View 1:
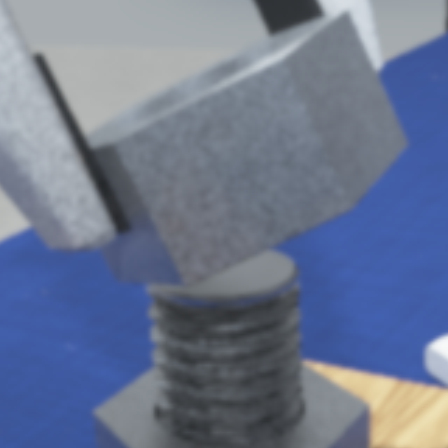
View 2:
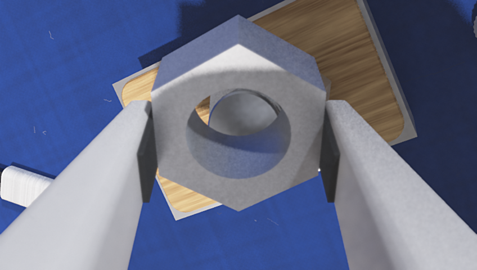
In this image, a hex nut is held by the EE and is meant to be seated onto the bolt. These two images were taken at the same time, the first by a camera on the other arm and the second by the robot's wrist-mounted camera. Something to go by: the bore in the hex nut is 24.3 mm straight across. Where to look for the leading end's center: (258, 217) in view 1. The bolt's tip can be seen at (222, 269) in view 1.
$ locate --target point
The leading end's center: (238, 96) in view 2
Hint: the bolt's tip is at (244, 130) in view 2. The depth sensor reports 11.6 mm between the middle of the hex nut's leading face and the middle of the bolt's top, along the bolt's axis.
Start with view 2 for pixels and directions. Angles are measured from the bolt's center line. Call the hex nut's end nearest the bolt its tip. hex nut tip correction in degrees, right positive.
15.6
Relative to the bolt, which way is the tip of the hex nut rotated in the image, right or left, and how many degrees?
Left, 15.6 degrees
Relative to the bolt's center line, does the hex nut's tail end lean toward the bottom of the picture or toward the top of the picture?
Down
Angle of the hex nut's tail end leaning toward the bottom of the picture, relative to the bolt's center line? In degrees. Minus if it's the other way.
16.8
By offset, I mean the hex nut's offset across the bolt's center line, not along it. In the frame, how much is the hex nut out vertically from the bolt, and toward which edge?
11.9 mm, toward the top edge
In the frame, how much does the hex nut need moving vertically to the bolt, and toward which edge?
11.9 mm, toward the bottom edge
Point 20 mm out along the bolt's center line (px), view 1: (216, 142)
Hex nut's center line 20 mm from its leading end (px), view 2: (238, 135)
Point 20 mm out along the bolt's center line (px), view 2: (223, 147)
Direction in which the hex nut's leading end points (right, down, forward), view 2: [0.00, -0.51, 0.86]
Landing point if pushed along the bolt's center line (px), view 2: (249, 89)
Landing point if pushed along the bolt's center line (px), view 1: (261, 293)
